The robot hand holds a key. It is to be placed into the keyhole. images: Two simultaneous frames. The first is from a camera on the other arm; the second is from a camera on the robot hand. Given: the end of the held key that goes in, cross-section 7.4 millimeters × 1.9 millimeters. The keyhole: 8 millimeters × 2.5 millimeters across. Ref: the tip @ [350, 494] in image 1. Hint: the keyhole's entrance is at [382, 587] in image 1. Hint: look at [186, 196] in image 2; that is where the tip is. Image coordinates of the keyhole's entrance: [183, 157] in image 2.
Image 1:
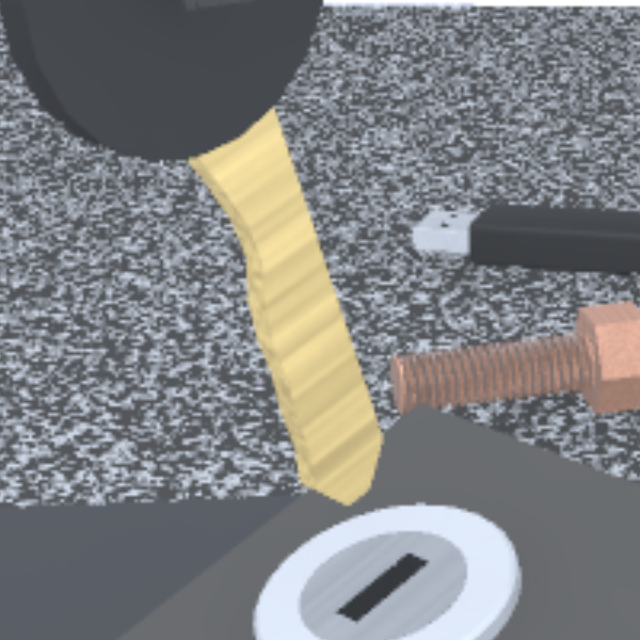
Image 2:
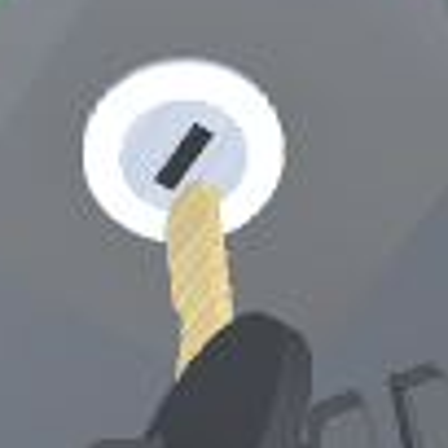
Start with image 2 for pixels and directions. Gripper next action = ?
It's lined up and straight, so slide it straight in.
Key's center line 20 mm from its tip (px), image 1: [272, 268]
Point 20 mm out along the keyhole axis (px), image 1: [309, 375]
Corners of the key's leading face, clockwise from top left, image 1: [331, 499], [352, 482], [369, 489], [348, 506]
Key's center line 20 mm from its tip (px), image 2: [196, 303]
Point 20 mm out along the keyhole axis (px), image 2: [193, 254]
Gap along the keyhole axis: 9.0 mm
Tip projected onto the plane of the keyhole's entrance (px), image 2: [182, 155]
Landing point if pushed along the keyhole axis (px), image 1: [382, 585]
